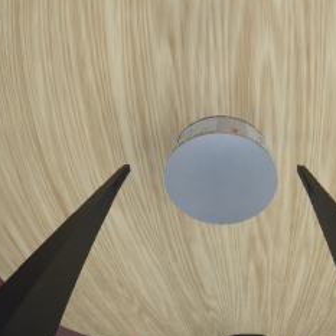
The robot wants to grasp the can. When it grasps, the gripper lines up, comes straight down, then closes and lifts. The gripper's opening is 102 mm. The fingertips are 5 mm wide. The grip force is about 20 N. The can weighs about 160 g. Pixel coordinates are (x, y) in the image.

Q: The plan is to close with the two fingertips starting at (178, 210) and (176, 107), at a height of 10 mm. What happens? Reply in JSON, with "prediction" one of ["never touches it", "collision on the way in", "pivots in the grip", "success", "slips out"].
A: {"prediction": "slips out"}
